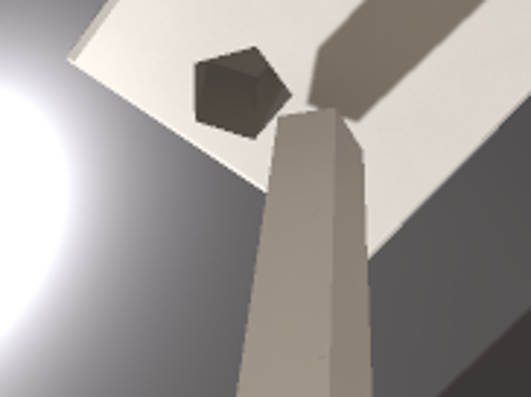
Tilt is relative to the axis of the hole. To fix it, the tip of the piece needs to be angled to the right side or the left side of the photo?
It needs to be angled to the left side.
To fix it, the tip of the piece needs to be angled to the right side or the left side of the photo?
It needs to be angled to the left side.
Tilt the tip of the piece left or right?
Left
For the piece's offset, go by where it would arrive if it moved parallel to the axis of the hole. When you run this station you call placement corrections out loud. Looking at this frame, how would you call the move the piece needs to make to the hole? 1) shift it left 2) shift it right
1
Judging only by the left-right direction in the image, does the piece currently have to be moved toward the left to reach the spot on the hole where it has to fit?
Yes
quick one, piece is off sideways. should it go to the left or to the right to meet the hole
to the left
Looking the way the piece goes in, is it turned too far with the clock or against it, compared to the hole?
With it
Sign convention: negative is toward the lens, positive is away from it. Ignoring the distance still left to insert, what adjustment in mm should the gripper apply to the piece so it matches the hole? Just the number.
-5.4
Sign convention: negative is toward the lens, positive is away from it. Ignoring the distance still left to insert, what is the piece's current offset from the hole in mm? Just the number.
5.4
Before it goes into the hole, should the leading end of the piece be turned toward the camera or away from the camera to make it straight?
away
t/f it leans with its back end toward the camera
false
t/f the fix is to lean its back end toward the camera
true
